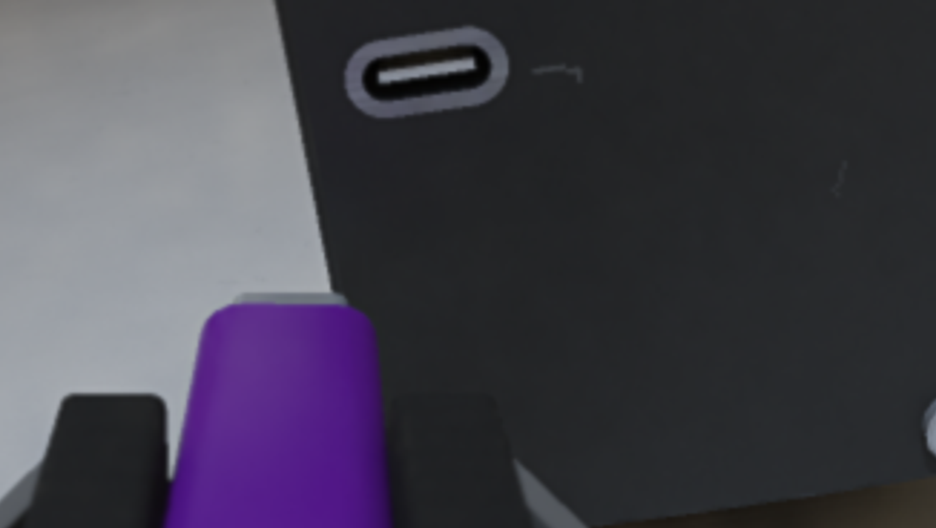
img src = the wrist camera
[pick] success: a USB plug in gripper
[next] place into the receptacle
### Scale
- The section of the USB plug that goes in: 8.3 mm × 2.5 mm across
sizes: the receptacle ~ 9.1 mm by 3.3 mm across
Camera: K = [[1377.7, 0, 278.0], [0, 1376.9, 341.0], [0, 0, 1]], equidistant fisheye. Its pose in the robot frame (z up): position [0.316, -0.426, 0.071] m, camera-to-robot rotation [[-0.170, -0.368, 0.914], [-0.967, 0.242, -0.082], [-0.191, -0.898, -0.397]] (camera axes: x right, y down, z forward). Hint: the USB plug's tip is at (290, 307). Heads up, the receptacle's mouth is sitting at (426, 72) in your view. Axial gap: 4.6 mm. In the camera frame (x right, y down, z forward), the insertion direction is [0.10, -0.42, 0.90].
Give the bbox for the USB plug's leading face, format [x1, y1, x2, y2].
[232, 290, 349, 324]
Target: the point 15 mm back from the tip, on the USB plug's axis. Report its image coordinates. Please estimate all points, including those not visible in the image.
(285, 404)
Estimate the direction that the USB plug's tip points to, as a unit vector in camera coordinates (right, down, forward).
[0.03, -0.41, 0.91]
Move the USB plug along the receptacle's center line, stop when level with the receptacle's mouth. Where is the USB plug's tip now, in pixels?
(296, 282)
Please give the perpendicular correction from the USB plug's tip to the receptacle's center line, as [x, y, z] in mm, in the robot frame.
[-3.2, -11.4, 14.0]
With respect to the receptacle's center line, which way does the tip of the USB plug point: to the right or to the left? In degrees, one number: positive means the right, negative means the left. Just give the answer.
-4
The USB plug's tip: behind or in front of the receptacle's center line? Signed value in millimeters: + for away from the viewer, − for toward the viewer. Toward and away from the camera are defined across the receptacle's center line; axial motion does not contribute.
16.9
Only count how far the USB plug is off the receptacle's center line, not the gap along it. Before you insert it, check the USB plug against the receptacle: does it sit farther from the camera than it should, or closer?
Farther
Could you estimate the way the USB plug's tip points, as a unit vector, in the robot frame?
[0.98, -0.20, 0.00]
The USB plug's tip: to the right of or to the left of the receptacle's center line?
Left
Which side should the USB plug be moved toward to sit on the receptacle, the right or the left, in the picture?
right
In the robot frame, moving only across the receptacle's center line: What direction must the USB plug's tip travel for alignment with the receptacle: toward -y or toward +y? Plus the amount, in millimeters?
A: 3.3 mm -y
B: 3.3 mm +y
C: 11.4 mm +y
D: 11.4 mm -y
D
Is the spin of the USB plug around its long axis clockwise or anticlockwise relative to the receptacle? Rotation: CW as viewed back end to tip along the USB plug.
Clockwise
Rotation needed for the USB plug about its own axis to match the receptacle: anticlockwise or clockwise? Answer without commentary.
Anticlockwise
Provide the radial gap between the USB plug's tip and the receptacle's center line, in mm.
18.3
